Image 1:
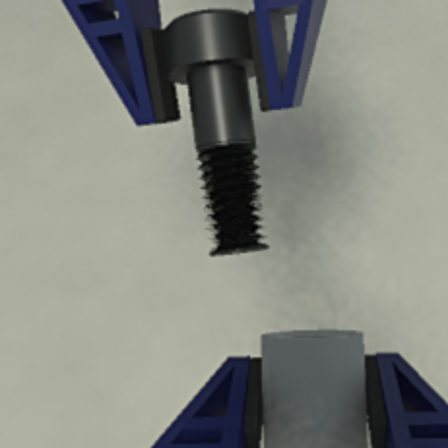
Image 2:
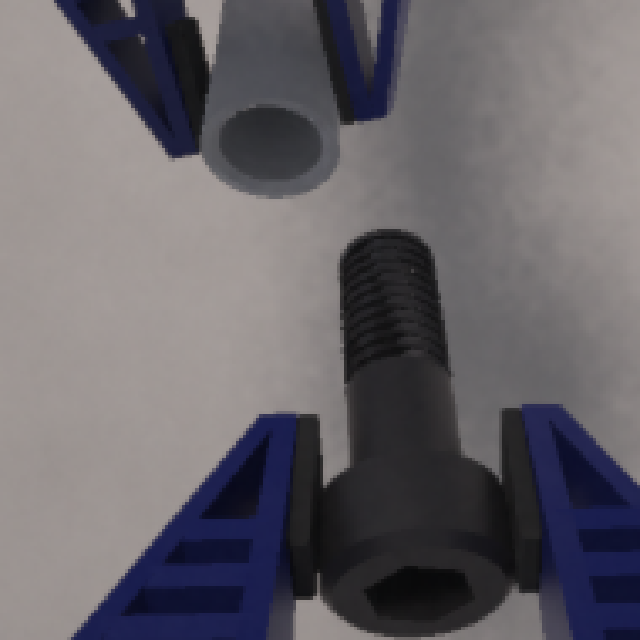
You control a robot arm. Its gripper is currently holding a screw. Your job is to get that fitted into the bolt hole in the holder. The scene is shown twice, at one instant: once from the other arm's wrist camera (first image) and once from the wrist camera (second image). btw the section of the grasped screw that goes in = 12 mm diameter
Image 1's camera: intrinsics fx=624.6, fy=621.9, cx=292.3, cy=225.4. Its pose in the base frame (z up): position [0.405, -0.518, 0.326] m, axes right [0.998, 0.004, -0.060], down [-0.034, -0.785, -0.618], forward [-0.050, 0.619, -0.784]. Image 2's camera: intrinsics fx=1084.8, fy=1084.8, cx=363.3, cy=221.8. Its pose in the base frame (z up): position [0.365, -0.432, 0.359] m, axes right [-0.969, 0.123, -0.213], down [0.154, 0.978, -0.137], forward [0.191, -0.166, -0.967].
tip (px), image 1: [239, 252]
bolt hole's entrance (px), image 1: [312, 333]
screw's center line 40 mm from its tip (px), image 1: [213, 44]
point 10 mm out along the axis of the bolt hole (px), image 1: [310, 276]
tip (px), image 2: [386, 261]
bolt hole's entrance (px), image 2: [270, 150]
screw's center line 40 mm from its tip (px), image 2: [415, 556]
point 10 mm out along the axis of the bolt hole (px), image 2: [264, 207]
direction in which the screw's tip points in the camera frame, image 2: [-0.06, -0.67, 0.74]
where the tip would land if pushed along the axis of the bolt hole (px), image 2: [386, 174]
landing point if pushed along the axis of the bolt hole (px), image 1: [241, 332]
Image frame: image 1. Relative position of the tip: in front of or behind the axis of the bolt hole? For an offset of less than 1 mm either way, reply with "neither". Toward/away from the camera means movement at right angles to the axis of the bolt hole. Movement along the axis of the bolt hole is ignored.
behind
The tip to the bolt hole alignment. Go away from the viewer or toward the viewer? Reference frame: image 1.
toward
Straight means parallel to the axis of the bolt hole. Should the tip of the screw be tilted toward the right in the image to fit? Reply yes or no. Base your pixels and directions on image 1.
no
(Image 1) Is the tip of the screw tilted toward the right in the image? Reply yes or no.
yes
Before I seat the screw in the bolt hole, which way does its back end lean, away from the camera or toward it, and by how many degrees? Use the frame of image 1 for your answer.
Toward the camera, by 4 degrees.
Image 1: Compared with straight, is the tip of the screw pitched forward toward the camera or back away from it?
The tip is pitched back away from the camera.
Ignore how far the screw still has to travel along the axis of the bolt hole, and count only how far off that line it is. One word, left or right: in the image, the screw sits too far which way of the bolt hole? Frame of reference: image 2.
right
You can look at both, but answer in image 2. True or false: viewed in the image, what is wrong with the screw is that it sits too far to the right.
True
